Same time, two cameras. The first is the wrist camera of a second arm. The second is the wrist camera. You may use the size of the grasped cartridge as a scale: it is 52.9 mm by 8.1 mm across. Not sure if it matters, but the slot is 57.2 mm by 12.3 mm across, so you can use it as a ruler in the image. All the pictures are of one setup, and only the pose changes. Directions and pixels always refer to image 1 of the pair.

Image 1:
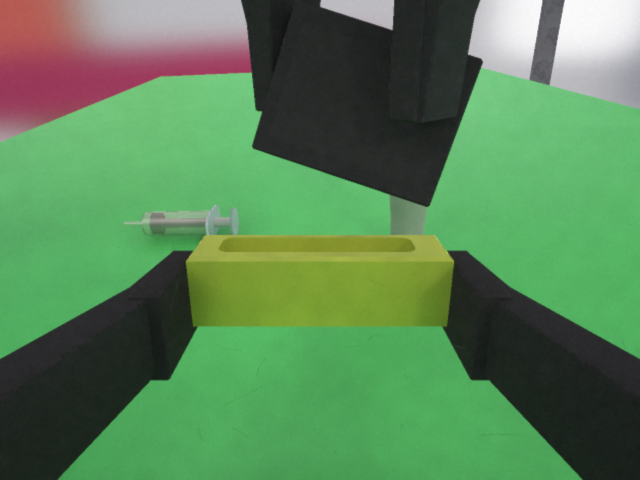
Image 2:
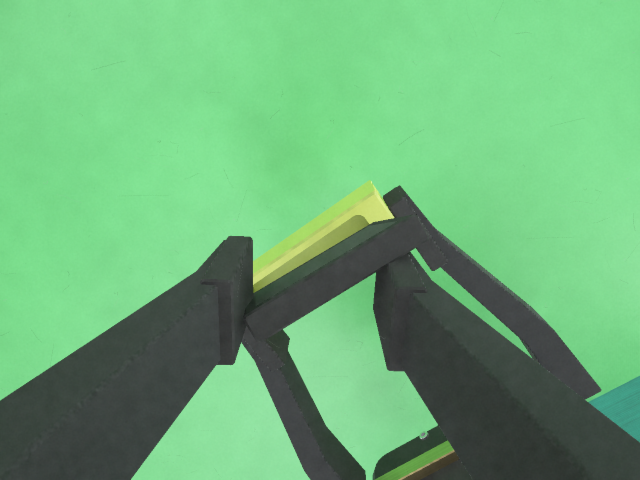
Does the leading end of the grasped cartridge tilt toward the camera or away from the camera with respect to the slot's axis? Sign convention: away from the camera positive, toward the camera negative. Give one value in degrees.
-10.5

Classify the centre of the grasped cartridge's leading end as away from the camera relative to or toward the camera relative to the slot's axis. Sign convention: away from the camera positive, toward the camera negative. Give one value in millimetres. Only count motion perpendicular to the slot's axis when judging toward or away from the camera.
3.1

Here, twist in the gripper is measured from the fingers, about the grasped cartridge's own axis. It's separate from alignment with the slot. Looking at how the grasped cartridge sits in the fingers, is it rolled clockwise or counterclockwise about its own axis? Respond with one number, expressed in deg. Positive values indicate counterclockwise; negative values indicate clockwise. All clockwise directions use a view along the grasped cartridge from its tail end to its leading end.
32.6

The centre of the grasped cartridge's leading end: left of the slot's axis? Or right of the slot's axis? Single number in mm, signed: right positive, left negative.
6.5
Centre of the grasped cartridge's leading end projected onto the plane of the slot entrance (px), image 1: (338, 241)

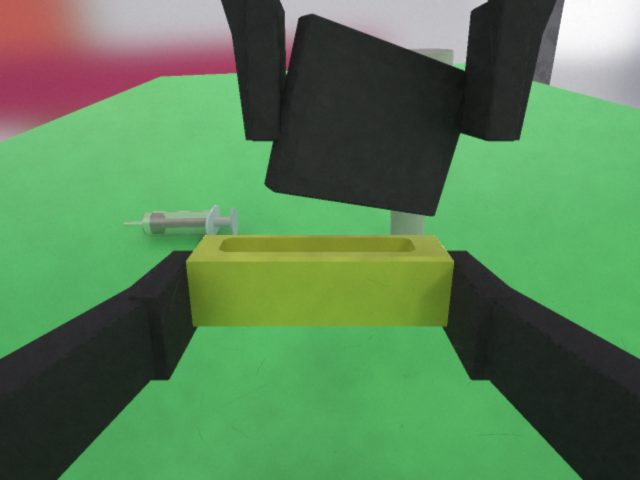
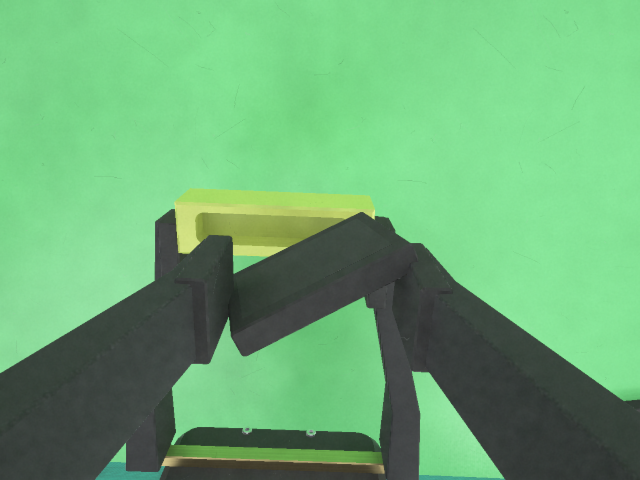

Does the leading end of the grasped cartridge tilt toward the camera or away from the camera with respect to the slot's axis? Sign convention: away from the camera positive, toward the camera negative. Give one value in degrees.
-5.4

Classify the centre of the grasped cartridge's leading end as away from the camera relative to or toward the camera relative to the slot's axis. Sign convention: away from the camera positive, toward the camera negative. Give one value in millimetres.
-2.6

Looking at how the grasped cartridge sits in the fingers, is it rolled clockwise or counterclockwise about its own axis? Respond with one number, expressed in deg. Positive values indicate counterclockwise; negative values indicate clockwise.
25.6

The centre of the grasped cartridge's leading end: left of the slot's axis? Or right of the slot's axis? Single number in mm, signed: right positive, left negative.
10.9
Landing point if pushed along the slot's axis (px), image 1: (354, 248)

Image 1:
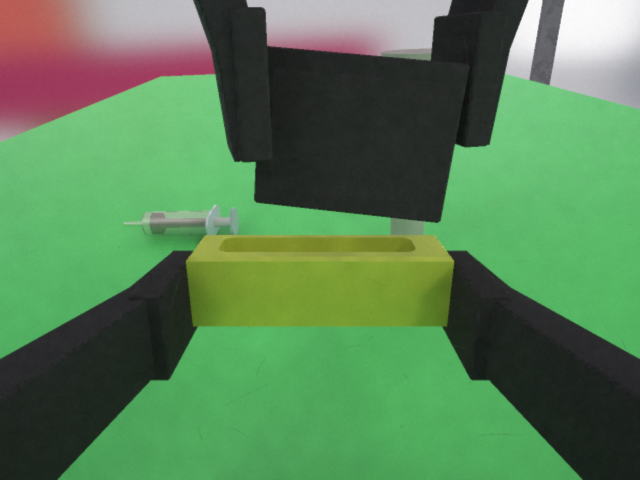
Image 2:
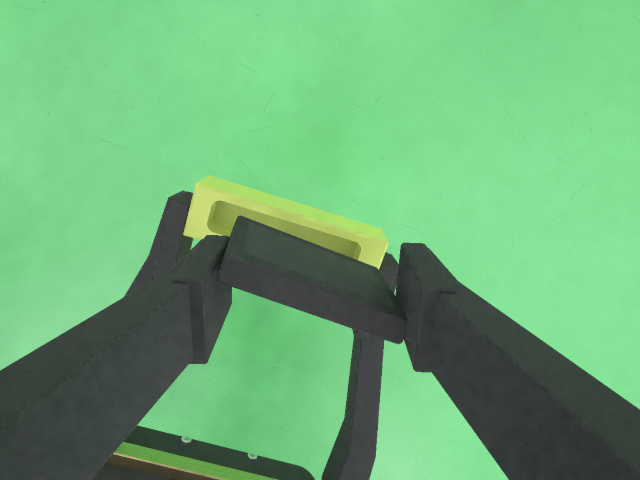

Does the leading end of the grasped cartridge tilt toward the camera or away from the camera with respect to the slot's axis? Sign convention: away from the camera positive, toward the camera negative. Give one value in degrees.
-0.3

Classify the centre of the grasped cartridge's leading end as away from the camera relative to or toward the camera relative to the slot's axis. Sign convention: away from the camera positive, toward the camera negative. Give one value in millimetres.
0.2

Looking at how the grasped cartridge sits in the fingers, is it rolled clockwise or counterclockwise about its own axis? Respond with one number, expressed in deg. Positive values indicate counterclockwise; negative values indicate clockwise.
-21.1

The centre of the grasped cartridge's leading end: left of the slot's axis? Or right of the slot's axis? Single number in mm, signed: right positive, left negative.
8.4
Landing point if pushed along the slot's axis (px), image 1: (345, 244)
